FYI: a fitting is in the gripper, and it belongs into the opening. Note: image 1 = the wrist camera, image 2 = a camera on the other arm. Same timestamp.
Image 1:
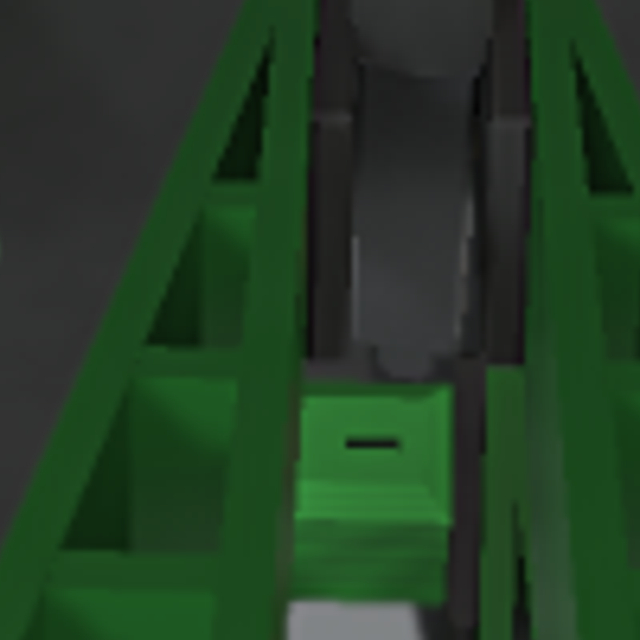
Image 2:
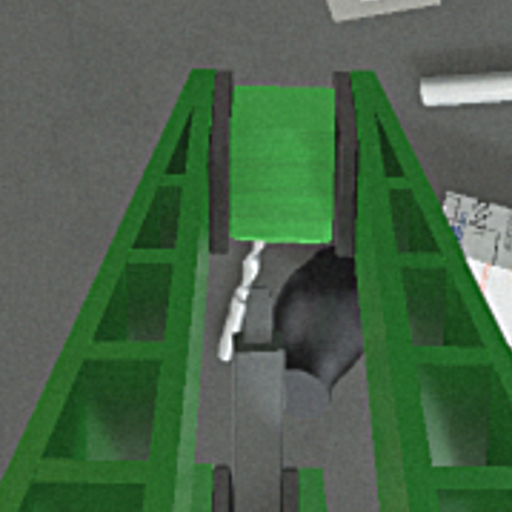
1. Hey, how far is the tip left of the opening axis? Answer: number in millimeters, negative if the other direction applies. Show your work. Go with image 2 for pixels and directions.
Tip at [258, 288], opening at [274, 227]
Gap along the axis ≈ 10.3 mm
Pushed straight in, it lands at [259, 224]
Its miss has a component of 15.2 px left
Scale that way ≈ 7.44 px/mm
Offset = 15.2 / 7.44 = 2.0 mm
So: 2.0
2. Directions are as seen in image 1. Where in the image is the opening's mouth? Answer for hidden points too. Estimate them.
[373, 443]
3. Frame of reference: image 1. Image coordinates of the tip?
[405, 375]
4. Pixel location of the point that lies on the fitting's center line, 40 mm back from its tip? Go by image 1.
[418, 94]
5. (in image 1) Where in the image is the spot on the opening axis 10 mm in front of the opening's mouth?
[375, 385]
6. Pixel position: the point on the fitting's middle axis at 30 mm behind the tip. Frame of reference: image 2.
[256, 460]
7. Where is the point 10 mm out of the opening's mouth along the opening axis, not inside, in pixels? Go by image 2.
[273, 289]
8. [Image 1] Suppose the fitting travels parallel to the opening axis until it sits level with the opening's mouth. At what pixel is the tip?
[402, 435]
